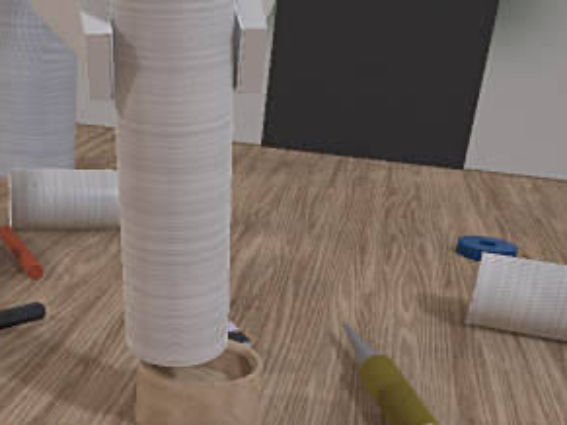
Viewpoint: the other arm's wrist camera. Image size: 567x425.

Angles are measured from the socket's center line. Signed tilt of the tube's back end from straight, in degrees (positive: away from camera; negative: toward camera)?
-7°
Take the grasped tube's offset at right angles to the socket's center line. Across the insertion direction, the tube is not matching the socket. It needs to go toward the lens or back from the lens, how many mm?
Back from the lens, 9 mm.
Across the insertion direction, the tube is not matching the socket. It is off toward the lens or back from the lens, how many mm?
Toward the lens, 9 mm.
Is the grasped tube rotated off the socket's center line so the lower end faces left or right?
Right
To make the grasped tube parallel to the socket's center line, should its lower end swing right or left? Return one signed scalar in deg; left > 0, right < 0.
+4
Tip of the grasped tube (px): [177, 340]
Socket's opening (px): [201, 358]
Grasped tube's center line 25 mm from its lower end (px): [176, 278]
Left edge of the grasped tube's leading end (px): [126, 339]
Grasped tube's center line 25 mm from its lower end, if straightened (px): [181, 276]
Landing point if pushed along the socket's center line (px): [175, 365]
